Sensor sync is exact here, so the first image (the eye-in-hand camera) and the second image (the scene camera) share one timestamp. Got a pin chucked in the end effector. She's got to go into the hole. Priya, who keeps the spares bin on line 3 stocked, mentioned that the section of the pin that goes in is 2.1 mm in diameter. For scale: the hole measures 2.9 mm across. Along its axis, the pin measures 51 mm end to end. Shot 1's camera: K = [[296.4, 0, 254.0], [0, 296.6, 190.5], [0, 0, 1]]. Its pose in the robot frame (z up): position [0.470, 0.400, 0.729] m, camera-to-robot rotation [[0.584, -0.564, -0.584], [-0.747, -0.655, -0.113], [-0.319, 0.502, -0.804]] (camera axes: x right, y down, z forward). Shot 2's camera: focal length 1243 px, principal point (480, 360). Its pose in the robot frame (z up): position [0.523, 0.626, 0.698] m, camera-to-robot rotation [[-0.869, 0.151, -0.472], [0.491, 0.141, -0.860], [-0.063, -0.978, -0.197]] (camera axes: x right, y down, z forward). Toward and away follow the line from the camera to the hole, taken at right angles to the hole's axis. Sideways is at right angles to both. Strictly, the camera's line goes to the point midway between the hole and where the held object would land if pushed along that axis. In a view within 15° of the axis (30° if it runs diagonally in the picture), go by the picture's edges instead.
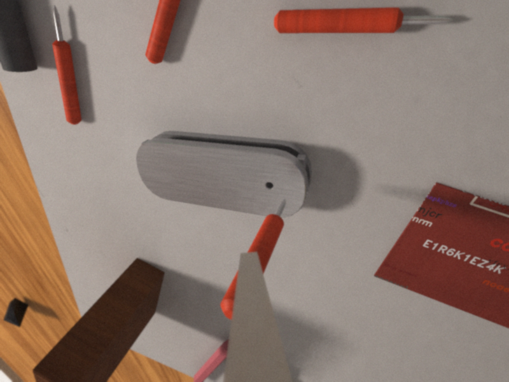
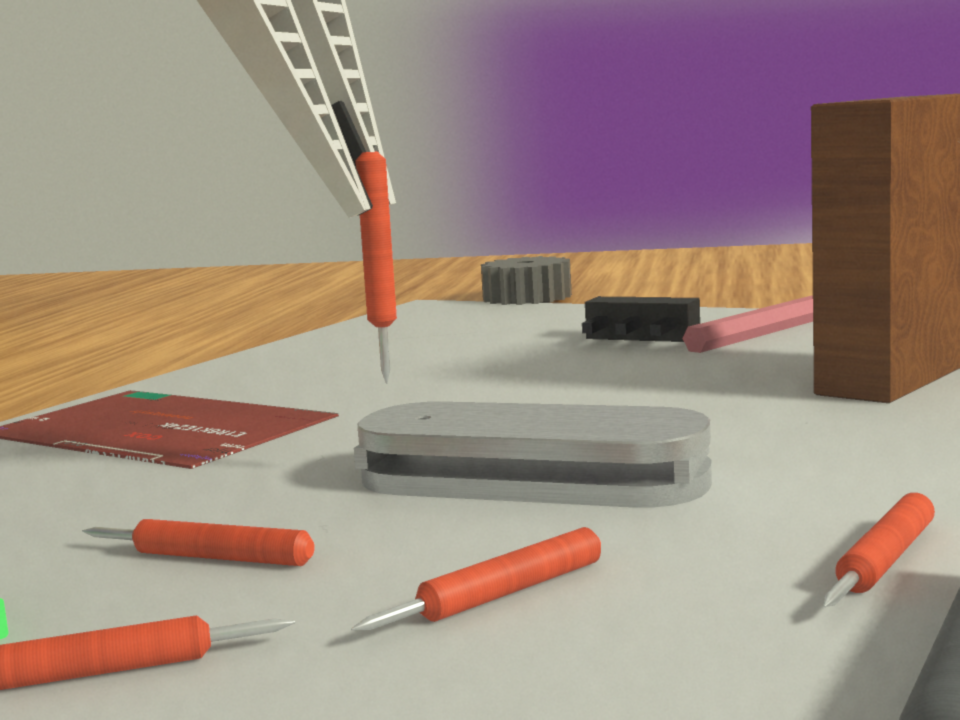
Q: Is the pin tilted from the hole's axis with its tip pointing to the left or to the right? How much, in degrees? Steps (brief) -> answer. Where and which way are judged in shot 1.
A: Tip at (285, 198)
50 mm back along its center line: (232, 311)
If it were straight, that would be at (234, 312)
The difference has a component of 2.4 px to the left
At about 4.34 px/mm, that's 2.4 / 4.34 = 0.6 mm
Its back end leans asin(0.6 / 50) = 1° that way, so its tip points to the right
So: 1° right
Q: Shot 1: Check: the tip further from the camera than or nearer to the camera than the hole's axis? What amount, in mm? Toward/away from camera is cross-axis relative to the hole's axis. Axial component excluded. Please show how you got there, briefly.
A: Shot 1: tip at (285, 198), hole at (269, 185)
Shot 2: tip at (386, 383), hole at (423, 417)
Let g be the gap along the axis, d the offset away from shot 1's camera, and s the offset to the right in shot 1
s ≈ 7.6 mm
In shot 1 it looks 1.3 mm out along the axis: 0.56 g + 0.83 d - 0.05 s = 1.3
In shot 2 it looks 8.2 mm out along the axis: 0.97 g + 0.16 d + 0.17 s = 8.2
Solving: g = 7.6 mm, d = -3.1 mm
So: 3.1 mm nearer
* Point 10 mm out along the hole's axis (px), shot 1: (261, 199)
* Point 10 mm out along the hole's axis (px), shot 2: (420, 373)
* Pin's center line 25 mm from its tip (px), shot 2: (378, 272)
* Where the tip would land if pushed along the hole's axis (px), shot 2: (389, 416)
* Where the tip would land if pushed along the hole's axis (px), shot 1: (290, 188)
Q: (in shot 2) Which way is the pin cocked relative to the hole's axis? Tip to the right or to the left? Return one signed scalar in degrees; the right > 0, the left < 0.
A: 0
